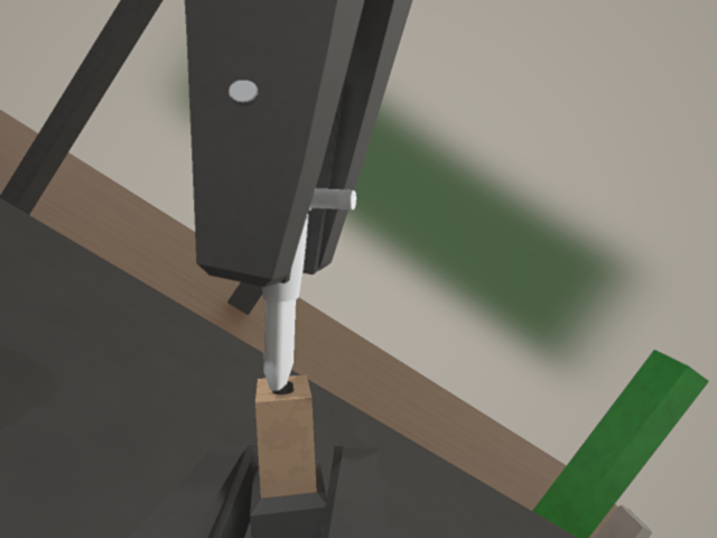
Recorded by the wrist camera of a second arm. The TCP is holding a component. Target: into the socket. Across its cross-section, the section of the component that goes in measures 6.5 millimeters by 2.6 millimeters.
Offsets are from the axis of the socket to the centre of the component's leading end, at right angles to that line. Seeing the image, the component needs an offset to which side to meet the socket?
The right

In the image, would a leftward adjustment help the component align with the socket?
No

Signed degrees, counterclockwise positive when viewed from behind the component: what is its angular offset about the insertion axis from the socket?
-22.9

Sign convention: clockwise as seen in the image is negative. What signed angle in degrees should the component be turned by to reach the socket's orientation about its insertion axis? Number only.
22.9

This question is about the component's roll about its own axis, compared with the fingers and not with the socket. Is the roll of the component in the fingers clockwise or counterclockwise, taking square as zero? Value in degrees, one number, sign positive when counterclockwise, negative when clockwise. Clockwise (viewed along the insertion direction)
+0.1

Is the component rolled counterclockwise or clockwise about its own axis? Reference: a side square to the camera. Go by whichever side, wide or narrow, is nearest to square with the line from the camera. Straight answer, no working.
Clockwise

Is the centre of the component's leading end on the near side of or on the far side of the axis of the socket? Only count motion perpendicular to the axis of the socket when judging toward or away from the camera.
Near side
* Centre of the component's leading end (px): (278, 385)
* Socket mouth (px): (283, 387)
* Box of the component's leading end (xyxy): [269, 381, 286, 390]
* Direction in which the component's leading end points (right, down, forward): [-0.05, 0.99, 0.14]
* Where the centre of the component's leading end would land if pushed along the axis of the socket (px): (278, 397)
